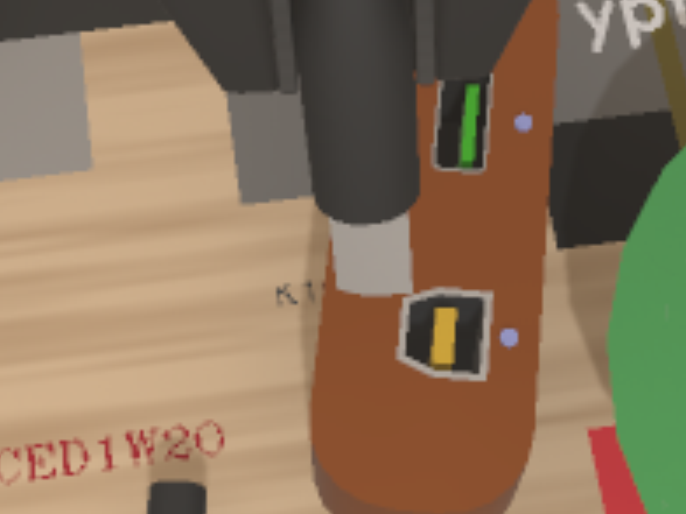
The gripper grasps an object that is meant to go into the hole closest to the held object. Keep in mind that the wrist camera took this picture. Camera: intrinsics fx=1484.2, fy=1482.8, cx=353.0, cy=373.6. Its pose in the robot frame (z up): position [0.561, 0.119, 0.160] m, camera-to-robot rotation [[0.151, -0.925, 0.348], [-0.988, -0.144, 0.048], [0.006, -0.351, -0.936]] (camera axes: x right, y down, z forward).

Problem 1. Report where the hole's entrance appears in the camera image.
(444, 332)

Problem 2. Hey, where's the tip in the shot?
(373, 268)

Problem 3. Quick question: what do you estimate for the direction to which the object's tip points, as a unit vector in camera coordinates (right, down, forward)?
[0.07, 0.65, 0.76]

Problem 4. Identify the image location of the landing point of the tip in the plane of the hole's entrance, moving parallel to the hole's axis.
(371, 315)

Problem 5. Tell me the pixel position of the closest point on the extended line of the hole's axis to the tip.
(452, 286)

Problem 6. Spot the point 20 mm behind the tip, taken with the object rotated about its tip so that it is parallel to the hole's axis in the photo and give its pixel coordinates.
(377, 171)

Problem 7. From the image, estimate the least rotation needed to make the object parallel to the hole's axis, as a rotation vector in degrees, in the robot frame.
[7, -19, 0]

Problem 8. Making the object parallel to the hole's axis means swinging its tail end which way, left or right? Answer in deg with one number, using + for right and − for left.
6

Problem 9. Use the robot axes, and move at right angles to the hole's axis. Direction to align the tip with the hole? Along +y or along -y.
-y

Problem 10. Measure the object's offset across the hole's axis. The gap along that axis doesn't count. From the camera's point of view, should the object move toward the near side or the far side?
Toward the near side.

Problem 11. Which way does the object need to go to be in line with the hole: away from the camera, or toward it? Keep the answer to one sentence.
It needs to go toward the camera.

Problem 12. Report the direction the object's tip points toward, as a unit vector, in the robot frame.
[-0.32, -0.12, -0.94]

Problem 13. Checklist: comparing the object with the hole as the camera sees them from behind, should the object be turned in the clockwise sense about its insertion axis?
Yes

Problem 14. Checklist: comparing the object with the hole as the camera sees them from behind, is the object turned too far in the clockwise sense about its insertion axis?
No

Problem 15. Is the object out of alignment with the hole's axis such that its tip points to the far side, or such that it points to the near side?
near side
